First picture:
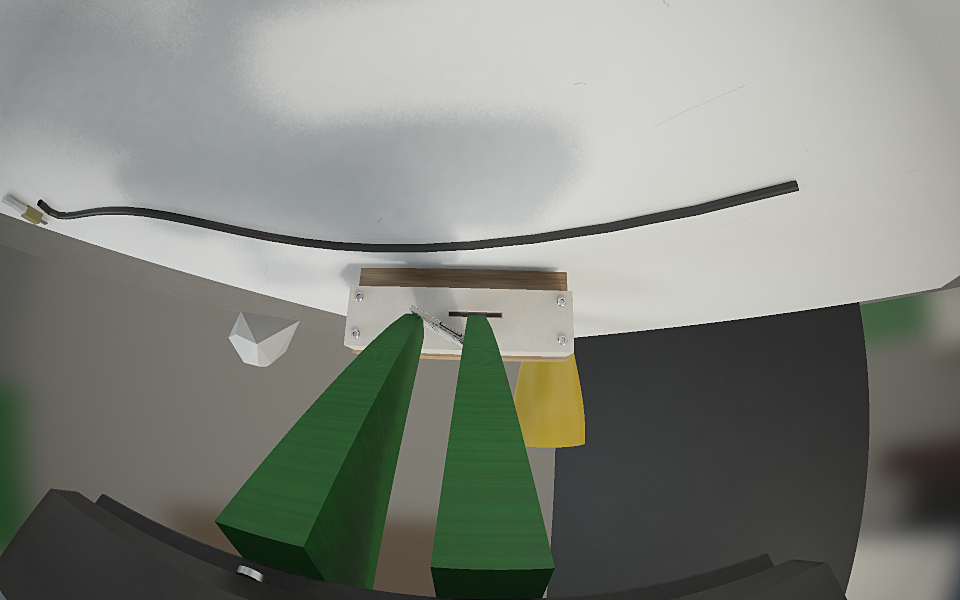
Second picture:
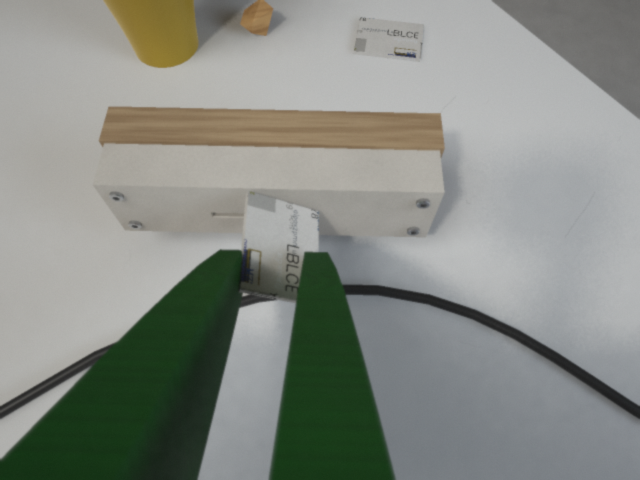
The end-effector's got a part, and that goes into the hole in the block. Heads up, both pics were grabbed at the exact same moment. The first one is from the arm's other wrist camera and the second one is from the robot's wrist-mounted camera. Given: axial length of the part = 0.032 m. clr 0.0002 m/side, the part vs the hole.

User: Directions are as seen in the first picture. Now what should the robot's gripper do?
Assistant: Roll the part 29 deg counterclockwise, as seen from its tail end. Shift the part 12.4 mm right and 10.9 mm toward the top of the picture. Then push it straight in.
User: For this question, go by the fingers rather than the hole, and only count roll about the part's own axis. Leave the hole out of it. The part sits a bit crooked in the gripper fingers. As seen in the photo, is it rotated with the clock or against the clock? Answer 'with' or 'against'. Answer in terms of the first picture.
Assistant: with
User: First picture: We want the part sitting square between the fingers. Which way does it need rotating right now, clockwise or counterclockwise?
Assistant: It needs rotating counterclockwise, by 29°.
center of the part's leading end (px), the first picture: [447, 337]
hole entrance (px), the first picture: [474, 314]
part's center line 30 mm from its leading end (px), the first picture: [438, 323]
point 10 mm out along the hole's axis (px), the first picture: [474, 308]
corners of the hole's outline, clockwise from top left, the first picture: [448, 311], [501, 312], [501, 317], [448, 316]
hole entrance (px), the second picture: [249, 215]
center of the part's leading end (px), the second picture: [283, 202]
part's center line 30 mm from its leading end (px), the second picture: [279, 292]
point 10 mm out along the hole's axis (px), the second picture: [246, 242]
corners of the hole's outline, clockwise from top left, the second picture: [212, 213], [285, 214], [285, 218], [213, 216]
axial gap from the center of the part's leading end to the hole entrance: 1.4 mm
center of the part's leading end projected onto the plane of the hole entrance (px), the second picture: [283, 198]
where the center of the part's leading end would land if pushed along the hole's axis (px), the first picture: [447, 337]
